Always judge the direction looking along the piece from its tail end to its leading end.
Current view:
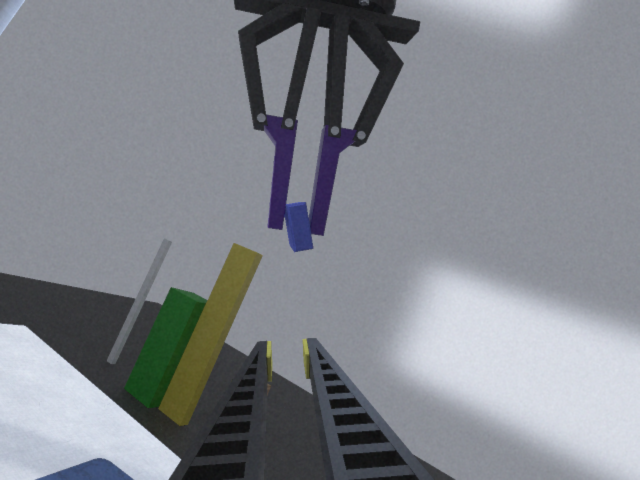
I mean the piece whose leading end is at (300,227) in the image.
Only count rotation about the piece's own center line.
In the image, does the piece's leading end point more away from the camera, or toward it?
Toward
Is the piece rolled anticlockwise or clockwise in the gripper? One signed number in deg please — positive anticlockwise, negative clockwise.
-17.7
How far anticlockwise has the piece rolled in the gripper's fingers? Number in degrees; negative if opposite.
-17.7
